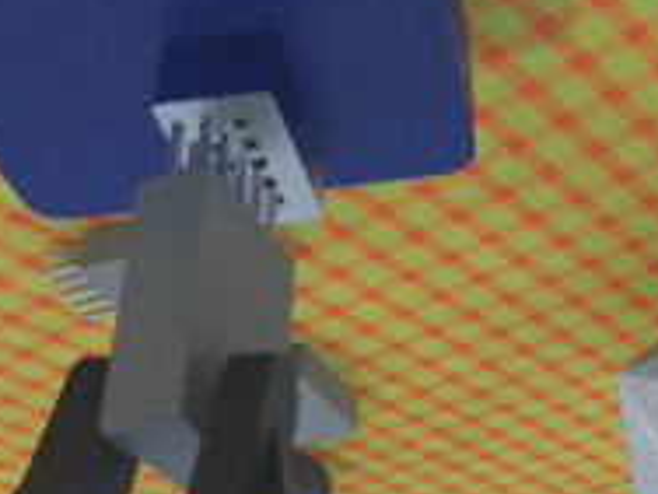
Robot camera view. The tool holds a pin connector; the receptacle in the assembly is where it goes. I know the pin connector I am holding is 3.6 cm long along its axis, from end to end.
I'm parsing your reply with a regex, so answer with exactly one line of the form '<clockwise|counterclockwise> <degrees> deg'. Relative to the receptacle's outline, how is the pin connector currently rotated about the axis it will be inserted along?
counterclockwise 11.7 deg
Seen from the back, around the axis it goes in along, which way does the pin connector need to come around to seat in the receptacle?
Clockwise
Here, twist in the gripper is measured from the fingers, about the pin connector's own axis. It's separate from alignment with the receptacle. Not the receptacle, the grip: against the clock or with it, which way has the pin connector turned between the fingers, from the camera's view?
against
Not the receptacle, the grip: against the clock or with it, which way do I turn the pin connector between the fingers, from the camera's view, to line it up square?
with
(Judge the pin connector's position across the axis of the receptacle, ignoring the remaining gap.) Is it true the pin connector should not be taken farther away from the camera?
No
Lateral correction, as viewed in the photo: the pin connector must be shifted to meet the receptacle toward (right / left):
Right
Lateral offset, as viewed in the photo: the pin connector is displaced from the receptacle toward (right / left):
Left
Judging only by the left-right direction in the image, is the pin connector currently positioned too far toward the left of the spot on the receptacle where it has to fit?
Yes
